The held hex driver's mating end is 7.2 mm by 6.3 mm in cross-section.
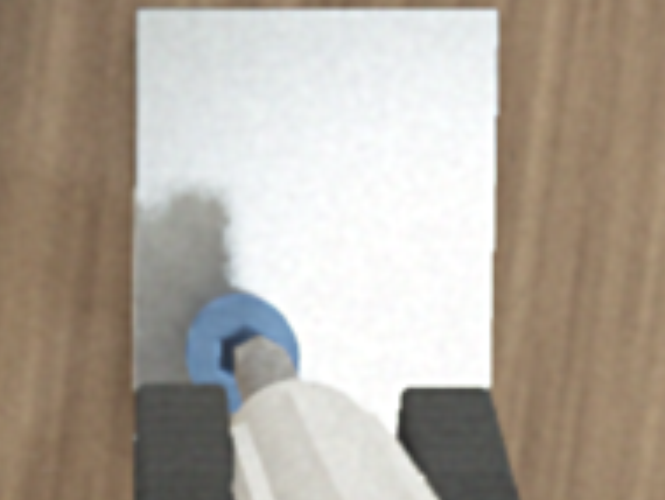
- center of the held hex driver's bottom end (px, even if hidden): x=259, y=363
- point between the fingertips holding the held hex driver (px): x=305, y=471
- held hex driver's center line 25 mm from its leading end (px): x=277, y=404
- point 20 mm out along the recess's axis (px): x=251, y=374
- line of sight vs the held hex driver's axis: 12°
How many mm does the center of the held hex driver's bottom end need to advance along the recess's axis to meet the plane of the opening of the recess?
Unclear from nearly end-on: roughly 30 to 60 mm. A look from the side would help.
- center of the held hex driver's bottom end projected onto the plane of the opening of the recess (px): x=245, y=333
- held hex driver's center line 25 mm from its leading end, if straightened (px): x=271, y=390
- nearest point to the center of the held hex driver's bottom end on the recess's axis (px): x=257, y=389
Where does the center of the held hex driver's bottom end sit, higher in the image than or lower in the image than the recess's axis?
higher
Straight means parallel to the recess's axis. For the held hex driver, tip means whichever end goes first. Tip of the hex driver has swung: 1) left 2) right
1
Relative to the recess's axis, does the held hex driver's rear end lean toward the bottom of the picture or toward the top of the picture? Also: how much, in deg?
down, 4°
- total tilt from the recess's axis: 4°
